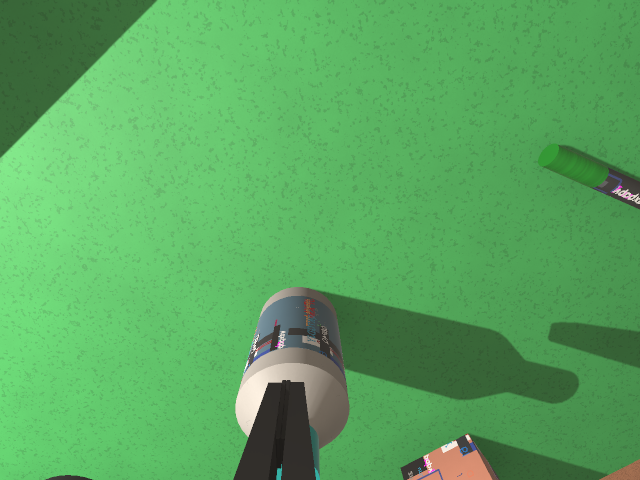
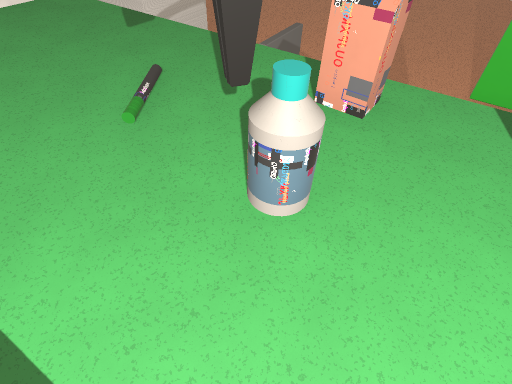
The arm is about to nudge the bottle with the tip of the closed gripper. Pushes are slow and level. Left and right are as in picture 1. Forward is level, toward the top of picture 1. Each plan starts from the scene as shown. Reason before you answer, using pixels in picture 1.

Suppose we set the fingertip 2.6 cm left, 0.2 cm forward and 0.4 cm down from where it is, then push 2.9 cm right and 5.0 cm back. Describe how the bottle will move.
Center of mass: [295, 365]
Path: [226, 384] to [297, 470]
The push is 11.9 cm up, and the edge of the base is 3.1 cm past the center of mass.
Tipping takes table friction over about 0.3, and most tables have more.
Answer: It starts to tip over.

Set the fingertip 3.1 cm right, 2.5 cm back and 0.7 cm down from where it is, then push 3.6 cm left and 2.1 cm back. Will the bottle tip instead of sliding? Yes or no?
Center of mass: [295, 365]
Path: [356, 424] to [278, 460]
The push is 11.6 cm up, and the edge of the base is 3.1 cm past the center of mass.
Tipping takes table friction over about 0.3, and most tables have more.
Answer: Yes
